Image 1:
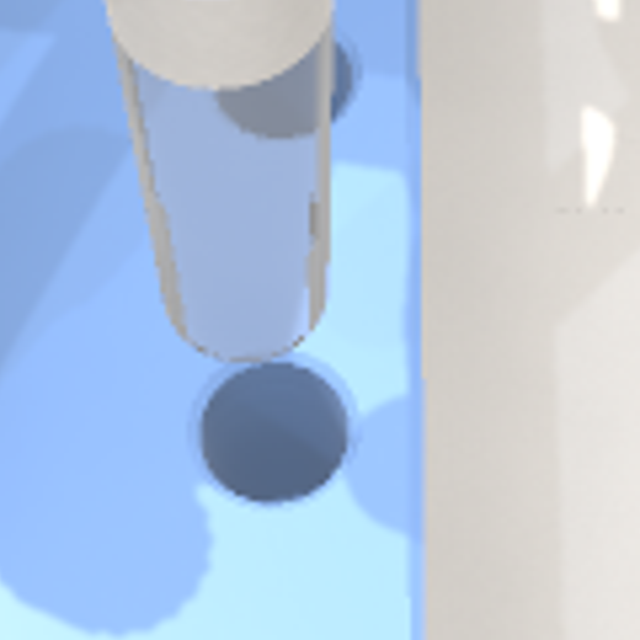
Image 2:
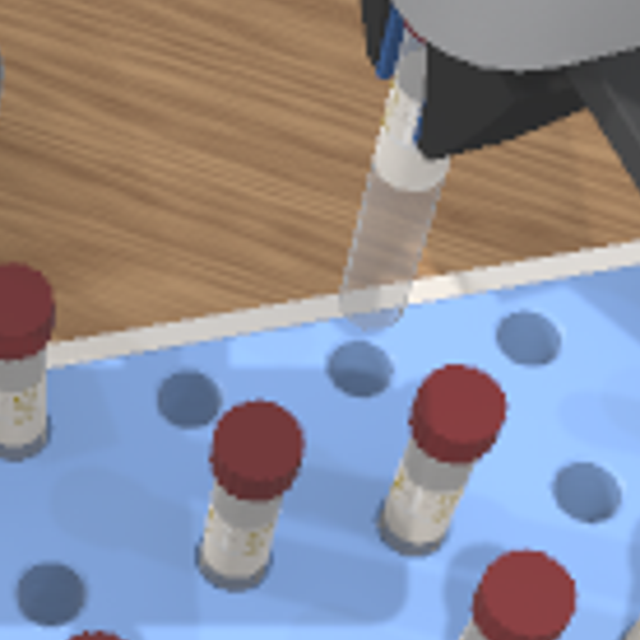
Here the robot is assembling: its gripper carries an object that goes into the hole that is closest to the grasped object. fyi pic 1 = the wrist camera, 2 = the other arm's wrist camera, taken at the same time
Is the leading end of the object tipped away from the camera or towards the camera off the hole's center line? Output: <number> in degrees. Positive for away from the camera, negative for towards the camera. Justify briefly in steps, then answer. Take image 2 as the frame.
If it were straight, the object would be seen about 34° from end-on
It's seen about 37° from end-on
Its upper end leans 37 - 34 = 3° away from the camera, so its leading end points towards the camera
Answer: -3
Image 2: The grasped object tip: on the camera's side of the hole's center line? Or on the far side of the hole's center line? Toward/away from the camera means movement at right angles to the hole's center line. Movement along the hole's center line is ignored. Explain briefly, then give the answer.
Image 2: leading end at (370, 305), hole at (361, 366)
Image 1: leading end at (245, 291), hole at (273, 428)
Let g be the gap along the axis, d the offset away from image 2's camera, and s the offset to the right in image 2
s ≈ -1.5 mm
In image 2 it looks 10.7 mm out along the axis: 0.54 g + 0.84 d = 10.7
In image 1 it looks 9.8 mm out along the axis: 0.36 g - 0.63 d - 0.69 s = 9.8
Solving: g = 21.9 mm, d = -1.4 mm
Answer: camera's side
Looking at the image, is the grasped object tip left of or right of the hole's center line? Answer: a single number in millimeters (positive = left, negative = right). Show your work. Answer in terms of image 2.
Leading end at (370, 305), hole at (361, 366)
Gap along the axis ≈ 22.1 mm
Pushed straight in, it lands at (352, 369)
Its miss has a component of 8.2 px left
Scale that way ≈ 5.33 px/mm
Offset = 8.2 / 5.33 = 1.5 mm
Answer: 1.5
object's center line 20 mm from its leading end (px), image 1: (234, 158)
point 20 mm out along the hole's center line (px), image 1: (252, 328)
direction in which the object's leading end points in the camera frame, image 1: [-0.05, 0.25, 0.97]
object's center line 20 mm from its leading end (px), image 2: (390, 235)
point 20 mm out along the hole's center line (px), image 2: (378, 308)
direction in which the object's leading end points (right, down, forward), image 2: [-0.02, 0.51, 0.86]
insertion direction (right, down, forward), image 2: [0.00, 0.46, 0.89]
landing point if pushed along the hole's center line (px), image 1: (269, 405)
